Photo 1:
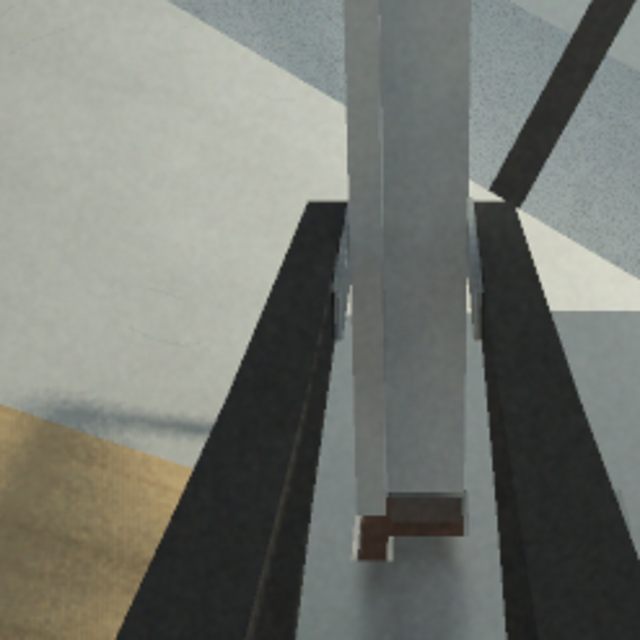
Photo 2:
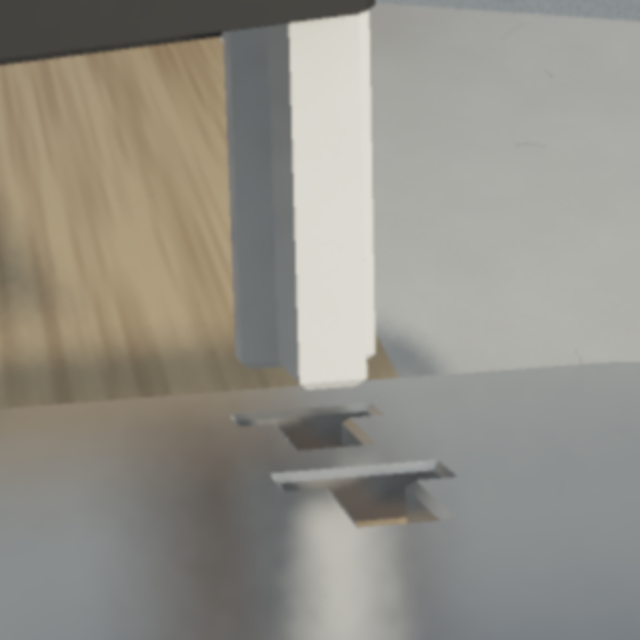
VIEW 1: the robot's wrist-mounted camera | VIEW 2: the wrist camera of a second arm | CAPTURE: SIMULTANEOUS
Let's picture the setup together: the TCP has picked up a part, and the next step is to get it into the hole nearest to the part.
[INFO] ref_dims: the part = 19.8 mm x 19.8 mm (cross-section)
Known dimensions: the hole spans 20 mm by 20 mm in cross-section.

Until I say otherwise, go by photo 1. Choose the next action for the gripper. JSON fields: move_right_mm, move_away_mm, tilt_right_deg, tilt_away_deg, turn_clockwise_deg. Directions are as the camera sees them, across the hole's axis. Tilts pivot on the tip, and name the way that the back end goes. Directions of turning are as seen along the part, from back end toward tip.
{"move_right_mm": 0.0, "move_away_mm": 0.0, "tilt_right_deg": 0, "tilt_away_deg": 0, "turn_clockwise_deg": 0}
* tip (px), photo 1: [411, 479]
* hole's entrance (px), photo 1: [412, 512]
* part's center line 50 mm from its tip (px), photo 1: [410, 248]
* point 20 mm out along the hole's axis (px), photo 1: [410, 426]
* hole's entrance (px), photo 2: [317, 426]
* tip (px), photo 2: [316, 373]
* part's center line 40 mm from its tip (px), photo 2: [308, 89]
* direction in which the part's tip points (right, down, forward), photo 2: [0.05, 0.98, 0.19]
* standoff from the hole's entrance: 0.79 cm
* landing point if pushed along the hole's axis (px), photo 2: [317, 426]
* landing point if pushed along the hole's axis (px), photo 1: [412, 512]
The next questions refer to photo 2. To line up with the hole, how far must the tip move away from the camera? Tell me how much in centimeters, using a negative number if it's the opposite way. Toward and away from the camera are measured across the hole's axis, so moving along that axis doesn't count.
0.00
